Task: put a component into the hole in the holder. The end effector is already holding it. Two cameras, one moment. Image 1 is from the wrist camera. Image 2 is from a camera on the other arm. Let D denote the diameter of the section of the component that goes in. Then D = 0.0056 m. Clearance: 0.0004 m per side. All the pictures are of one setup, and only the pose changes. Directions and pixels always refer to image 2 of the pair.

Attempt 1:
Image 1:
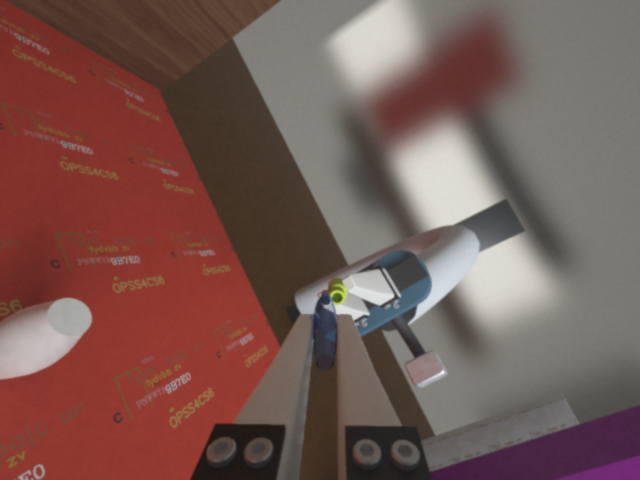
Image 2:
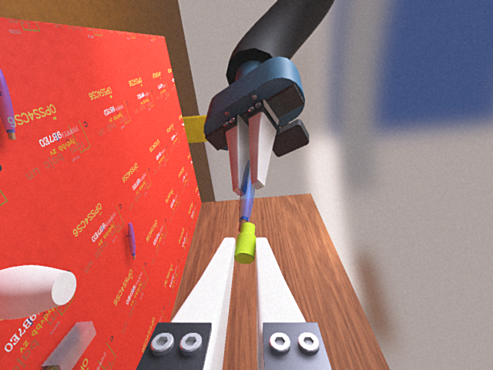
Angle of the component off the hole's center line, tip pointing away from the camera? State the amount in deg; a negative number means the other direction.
3
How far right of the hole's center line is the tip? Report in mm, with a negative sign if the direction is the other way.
-3.6
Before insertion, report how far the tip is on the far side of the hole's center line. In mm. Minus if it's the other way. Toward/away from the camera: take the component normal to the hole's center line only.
6.4
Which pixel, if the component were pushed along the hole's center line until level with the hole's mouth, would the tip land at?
(242, 231)

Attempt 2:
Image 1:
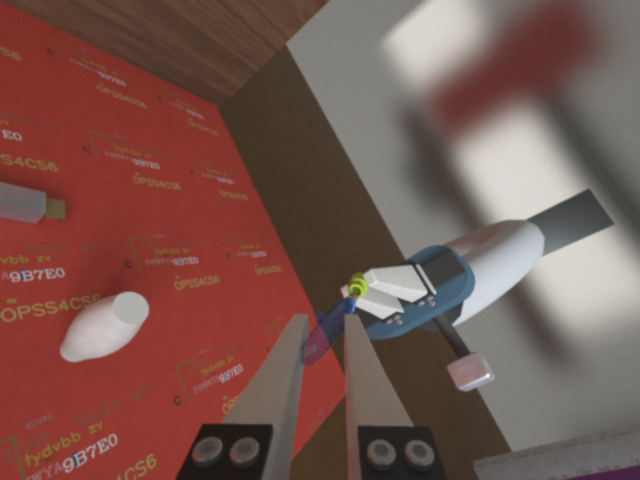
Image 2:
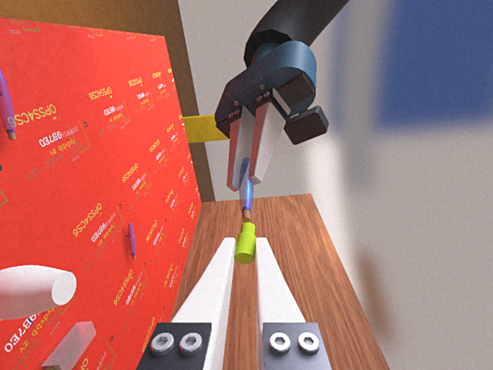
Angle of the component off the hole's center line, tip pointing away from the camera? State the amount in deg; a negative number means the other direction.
-4
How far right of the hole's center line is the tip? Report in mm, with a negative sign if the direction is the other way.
-2.0
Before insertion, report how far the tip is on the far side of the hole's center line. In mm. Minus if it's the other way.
-1.1
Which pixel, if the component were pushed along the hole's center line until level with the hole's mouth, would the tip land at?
(245, 225)

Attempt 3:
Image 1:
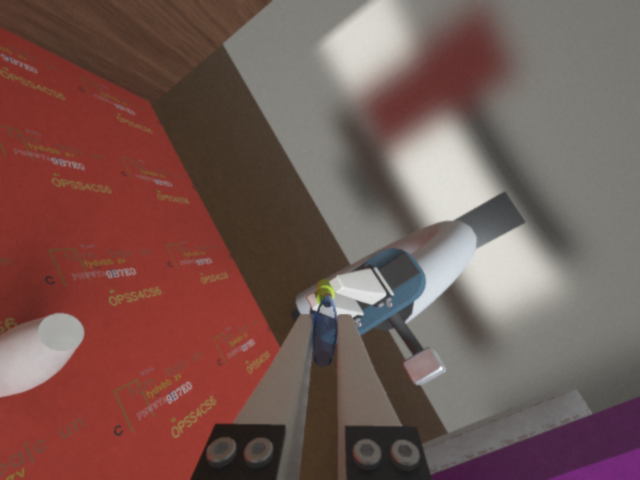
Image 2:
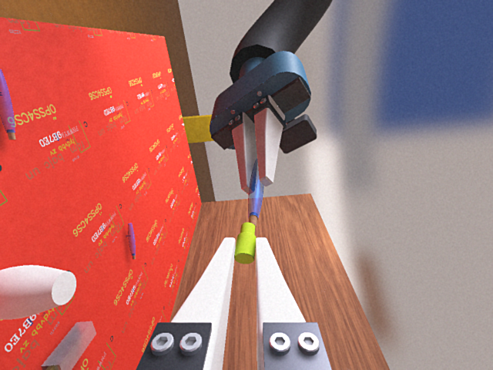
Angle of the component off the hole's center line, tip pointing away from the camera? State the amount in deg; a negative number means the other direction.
0
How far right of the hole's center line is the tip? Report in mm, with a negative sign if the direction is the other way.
2.7
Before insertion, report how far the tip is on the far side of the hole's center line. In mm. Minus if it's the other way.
-0.5
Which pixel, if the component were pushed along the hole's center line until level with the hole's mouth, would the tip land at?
(252, 226)

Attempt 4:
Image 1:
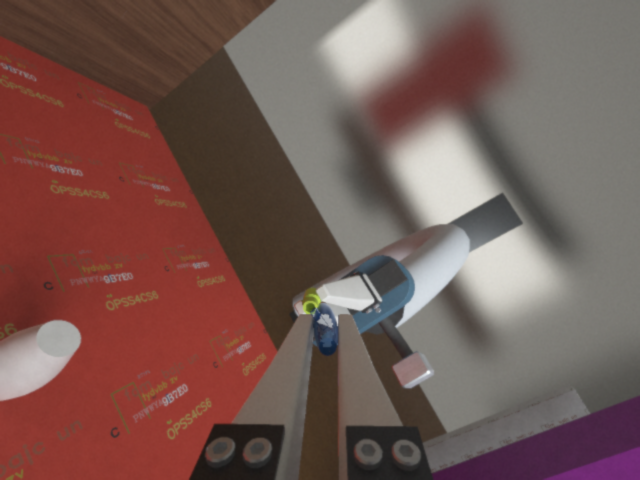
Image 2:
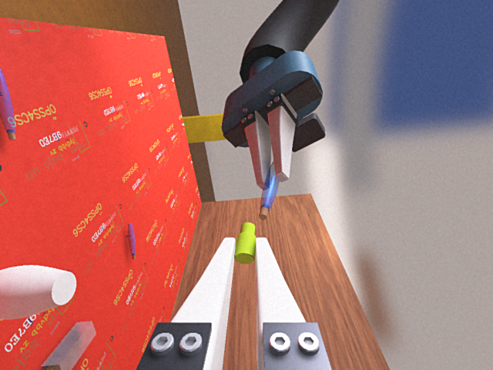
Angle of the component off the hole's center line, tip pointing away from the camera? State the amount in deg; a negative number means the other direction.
-4
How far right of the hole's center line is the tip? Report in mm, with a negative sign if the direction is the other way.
9.1
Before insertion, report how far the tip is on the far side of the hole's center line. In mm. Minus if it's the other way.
-2.2
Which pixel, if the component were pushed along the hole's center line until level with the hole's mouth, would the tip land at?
(262, 226)
